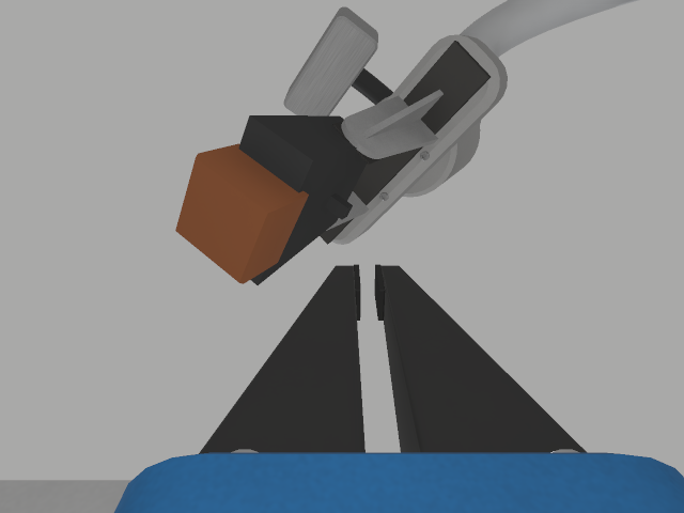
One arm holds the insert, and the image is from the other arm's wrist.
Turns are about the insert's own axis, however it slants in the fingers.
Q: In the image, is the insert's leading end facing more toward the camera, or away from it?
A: toward

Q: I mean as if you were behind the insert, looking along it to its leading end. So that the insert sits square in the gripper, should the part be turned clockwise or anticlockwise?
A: anticlockwise

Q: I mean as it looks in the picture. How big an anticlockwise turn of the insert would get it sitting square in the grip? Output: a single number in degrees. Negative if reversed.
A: -14

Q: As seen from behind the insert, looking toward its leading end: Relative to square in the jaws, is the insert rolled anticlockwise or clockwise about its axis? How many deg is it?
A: clockwise, 14°
